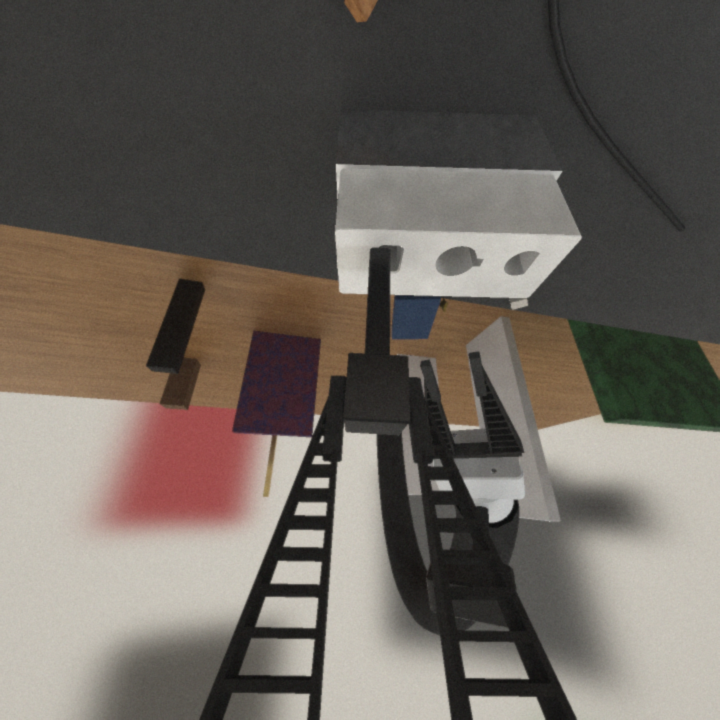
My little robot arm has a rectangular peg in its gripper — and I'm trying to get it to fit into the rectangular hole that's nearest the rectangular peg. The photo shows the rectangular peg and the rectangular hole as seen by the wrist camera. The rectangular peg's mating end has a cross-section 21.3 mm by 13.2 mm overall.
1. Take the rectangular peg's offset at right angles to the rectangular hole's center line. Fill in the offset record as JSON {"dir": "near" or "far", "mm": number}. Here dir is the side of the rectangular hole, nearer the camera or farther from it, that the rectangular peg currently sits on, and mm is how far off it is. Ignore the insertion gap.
{"dir": "near", "mm": 1.5}

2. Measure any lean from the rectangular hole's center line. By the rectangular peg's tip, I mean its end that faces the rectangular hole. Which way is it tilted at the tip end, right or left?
right

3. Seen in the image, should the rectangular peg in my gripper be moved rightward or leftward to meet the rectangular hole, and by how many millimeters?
Rightward, 6.5 mm

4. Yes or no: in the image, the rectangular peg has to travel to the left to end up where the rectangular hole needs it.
No
